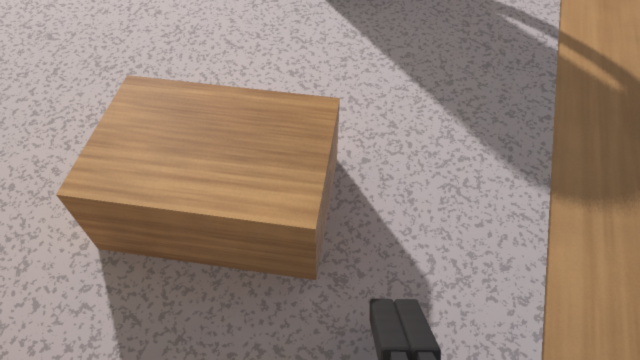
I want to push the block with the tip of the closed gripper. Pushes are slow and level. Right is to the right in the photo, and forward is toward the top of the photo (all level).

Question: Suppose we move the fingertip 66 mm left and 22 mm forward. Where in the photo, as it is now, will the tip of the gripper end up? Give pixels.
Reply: (207, 250)

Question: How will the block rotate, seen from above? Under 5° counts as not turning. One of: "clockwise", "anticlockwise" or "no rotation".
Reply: no rotation
